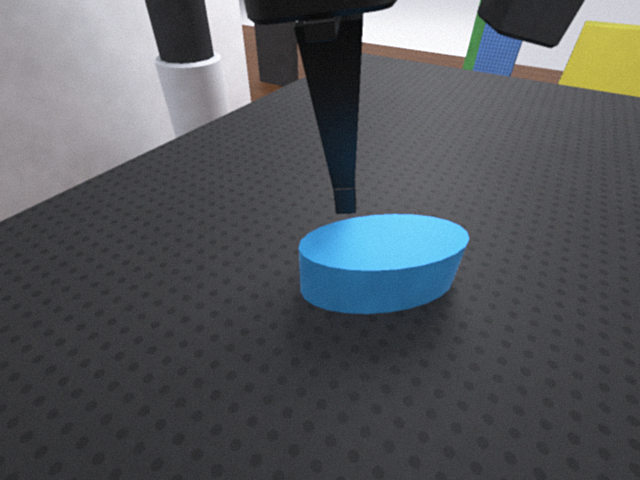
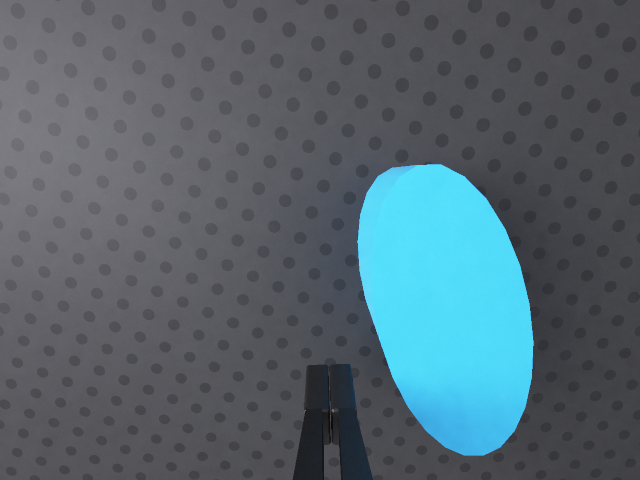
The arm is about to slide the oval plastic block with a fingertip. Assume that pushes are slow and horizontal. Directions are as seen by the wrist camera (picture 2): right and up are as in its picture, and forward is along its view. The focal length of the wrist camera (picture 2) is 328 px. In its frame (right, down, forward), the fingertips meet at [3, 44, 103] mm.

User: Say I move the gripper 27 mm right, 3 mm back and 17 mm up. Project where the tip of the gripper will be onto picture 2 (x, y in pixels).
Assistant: [416, 329]

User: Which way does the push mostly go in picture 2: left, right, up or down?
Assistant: right

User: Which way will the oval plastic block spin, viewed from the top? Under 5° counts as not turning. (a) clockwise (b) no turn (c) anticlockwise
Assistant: b
